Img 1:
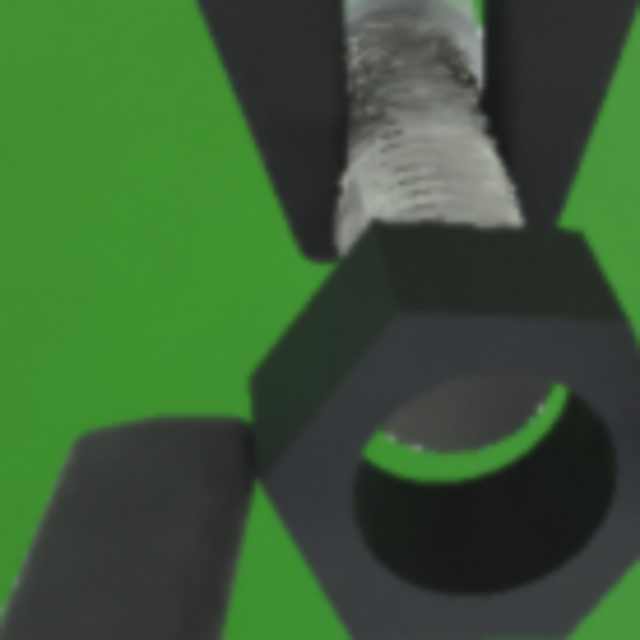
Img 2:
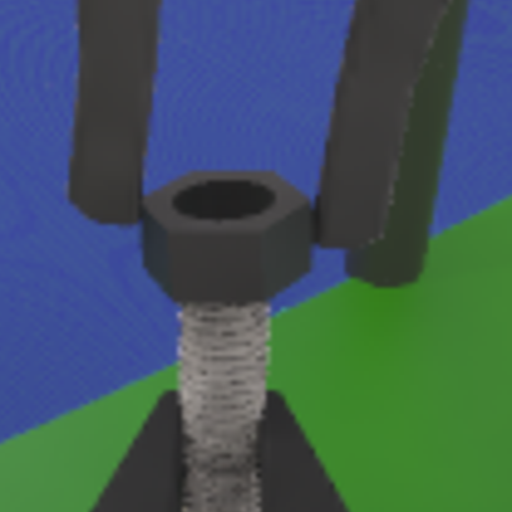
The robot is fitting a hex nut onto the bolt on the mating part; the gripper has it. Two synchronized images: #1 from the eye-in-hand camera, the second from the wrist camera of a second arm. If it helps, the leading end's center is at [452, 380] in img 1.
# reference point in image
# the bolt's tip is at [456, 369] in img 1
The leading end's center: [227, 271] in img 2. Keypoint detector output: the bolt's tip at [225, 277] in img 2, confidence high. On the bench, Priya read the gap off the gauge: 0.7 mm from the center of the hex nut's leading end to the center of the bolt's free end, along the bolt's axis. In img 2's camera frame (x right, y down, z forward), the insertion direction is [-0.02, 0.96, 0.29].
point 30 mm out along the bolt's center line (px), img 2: [231, 7]
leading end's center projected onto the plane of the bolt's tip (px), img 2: [227, 277]
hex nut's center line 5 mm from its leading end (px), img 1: [471, 441]
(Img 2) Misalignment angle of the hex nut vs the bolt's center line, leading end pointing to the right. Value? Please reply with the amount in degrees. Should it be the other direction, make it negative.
4
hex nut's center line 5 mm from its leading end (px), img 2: [225, 229]
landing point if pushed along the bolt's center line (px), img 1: [450, 371]
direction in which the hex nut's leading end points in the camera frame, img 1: [-0.18, -0.45, 0.87]
